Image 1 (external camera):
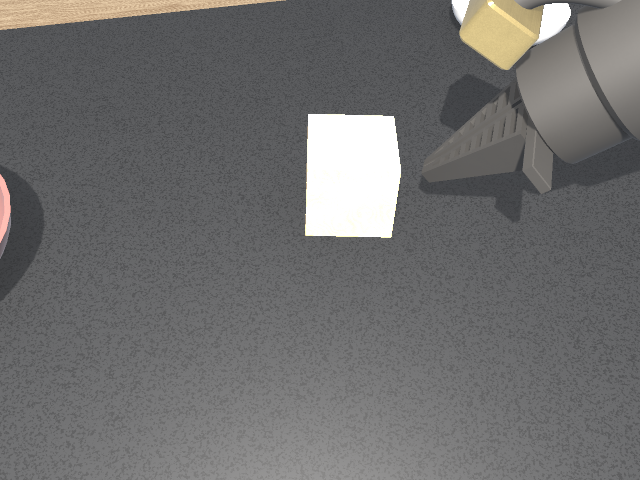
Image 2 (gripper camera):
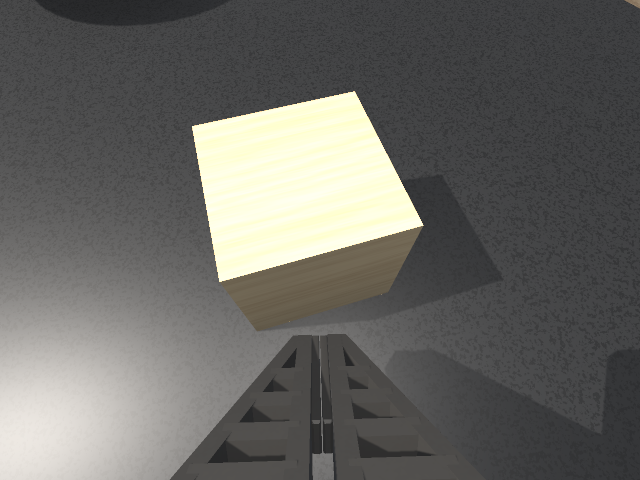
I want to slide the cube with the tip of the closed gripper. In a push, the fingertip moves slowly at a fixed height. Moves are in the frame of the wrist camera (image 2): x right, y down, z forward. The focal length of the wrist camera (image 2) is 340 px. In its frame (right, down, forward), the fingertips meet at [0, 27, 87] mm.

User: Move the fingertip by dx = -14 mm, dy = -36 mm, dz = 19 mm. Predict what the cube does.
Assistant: It slides, and turns clockwise by about 25° (seen from above).

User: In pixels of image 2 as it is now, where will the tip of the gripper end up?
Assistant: [274, 212]

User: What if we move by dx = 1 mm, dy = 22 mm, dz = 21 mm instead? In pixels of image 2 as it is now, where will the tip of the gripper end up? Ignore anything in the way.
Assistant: [321, 396]
